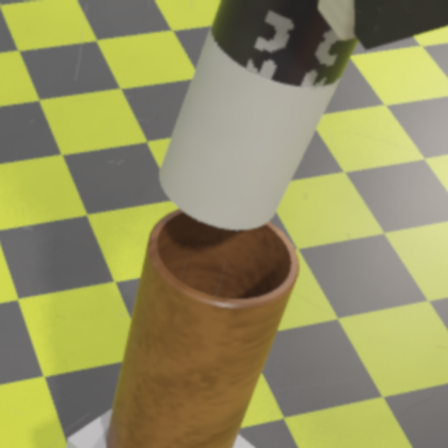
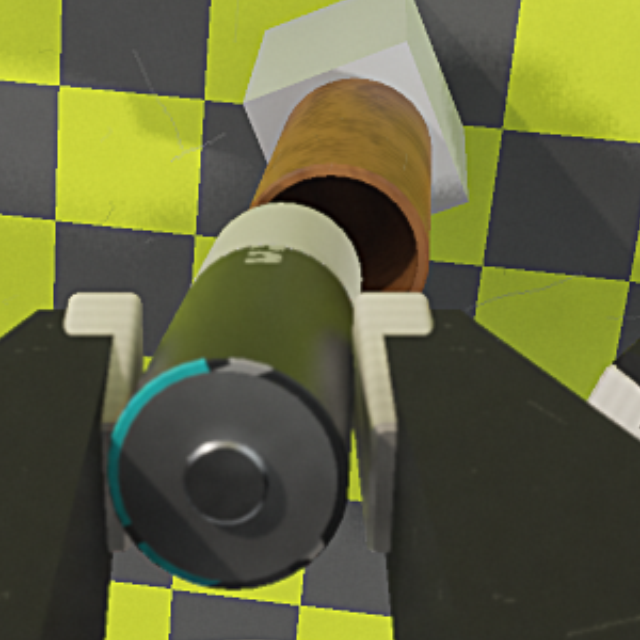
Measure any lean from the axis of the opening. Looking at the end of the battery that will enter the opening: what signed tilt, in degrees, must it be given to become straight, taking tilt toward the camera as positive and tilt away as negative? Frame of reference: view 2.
7°
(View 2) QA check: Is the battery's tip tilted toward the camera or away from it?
The tip is tilted 7° away from the camera.
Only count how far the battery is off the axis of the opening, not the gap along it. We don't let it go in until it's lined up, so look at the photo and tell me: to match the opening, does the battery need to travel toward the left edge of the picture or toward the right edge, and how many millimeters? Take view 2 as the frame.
Toward the right edge, 5.1 mm
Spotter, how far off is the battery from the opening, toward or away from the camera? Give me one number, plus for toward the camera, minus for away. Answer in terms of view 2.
-1.6 mm
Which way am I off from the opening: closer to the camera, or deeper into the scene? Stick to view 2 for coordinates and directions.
Deeper into the scene.
